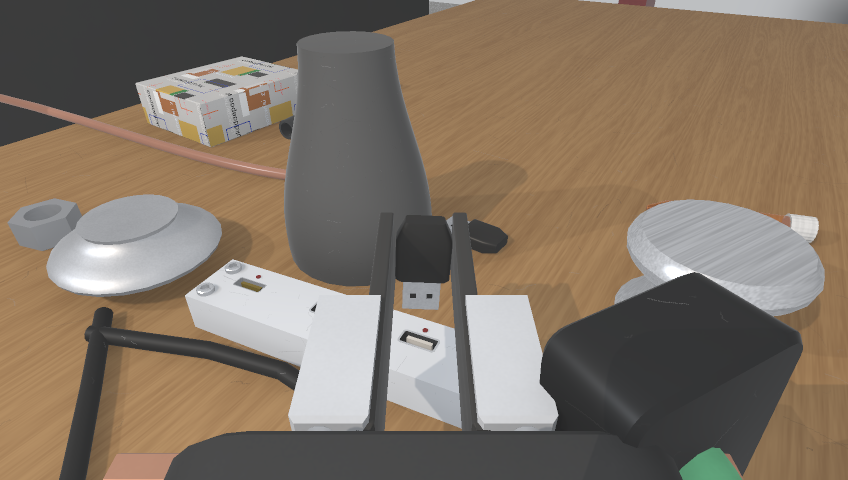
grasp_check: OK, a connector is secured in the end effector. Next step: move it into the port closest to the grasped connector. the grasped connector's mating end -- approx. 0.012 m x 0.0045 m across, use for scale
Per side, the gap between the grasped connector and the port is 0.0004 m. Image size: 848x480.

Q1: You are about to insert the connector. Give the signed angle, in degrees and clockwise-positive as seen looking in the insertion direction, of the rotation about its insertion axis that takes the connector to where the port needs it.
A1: +25°

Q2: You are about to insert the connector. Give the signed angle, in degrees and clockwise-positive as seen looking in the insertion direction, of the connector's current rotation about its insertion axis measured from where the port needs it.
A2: -25°

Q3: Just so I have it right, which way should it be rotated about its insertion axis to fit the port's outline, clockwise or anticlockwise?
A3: Clockwise

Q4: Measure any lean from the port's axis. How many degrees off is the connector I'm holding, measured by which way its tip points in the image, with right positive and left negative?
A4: -3°

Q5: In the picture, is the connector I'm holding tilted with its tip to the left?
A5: Yes

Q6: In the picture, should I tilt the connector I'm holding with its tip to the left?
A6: No

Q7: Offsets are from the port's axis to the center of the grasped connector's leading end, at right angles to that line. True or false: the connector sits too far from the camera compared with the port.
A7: True

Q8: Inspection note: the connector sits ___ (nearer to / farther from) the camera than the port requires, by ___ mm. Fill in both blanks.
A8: Farther from, 1 mm

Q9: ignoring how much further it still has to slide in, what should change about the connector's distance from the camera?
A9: make it closer
